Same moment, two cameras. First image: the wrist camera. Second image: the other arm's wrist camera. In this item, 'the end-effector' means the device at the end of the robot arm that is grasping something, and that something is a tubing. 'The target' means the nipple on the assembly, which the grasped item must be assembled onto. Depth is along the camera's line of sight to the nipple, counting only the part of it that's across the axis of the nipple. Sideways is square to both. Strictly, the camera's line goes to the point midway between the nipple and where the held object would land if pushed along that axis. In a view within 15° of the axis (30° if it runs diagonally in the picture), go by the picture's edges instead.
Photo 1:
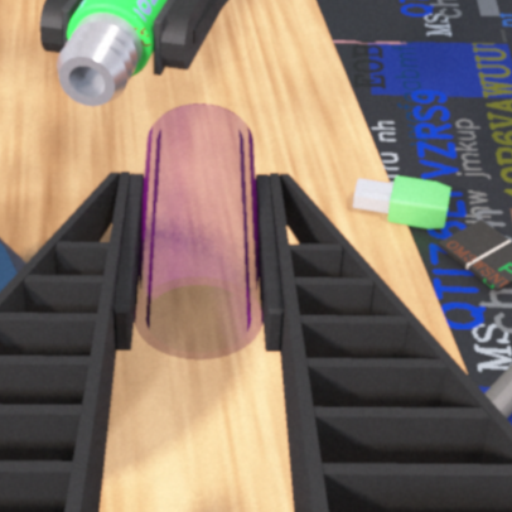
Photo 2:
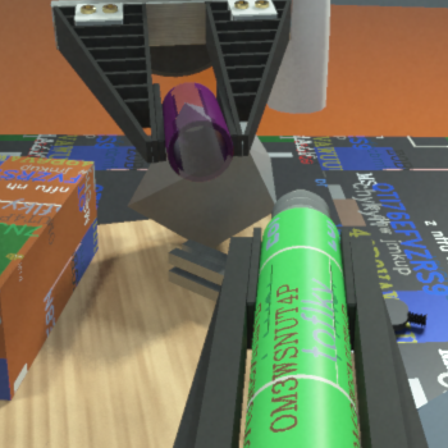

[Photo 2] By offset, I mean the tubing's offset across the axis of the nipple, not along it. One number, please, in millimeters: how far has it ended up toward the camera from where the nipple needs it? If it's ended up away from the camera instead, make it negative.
+1.6 mm

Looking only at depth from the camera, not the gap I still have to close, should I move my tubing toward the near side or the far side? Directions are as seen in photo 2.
Toward the far side.
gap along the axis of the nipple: 2.23 cm
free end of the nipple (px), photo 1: x=86, y=81
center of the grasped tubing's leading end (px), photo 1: x=200, y=145
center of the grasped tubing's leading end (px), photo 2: x=200, y=151
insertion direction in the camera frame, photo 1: [0.21, -0.63, 0.74]
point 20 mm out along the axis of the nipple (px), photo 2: x=300, y=175
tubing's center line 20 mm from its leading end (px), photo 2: x=194, y=128

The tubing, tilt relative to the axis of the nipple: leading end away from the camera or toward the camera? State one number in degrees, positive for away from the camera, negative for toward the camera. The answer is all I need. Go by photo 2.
-4.8
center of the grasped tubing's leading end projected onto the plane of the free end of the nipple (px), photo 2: x=189, y=188

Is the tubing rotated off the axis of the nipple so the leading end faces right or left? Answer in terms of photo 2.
right

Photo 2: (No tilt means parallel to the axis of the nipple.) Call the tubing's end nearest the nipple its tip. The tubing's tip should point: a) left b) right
a
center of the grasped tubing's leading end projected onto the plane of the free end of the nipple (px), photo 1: x=225, y=76
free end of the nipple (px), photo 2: x=300, y=210
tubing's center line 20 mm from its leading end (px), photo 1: x=199, y=227

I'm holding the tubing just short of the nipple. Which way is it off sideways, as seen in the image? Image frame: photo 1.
Right.

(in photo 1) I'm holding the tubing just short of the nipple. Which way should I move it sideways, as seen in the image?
Left.
